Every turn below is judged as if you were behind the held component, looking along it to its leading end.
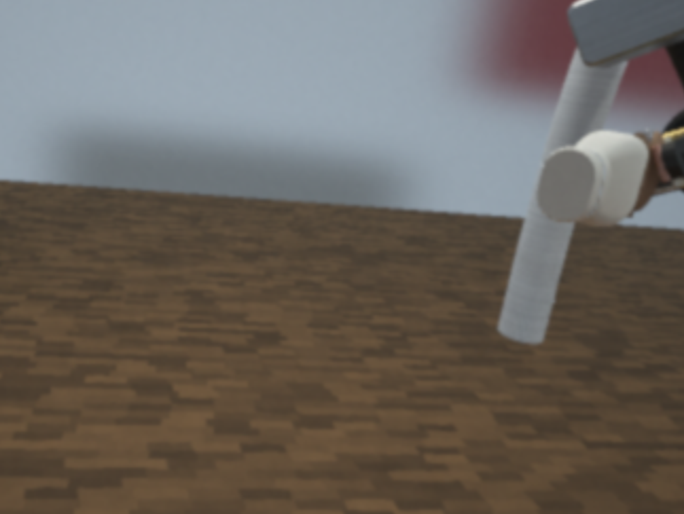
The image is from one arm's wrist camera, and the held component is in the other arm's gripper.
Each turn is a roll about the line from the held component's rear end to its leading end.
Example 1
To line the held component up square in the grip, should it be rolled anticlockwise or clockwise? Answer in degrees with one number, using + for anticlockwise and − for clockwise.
-29.5

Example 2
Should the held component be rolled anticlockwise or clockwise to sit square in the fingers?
Clockwise
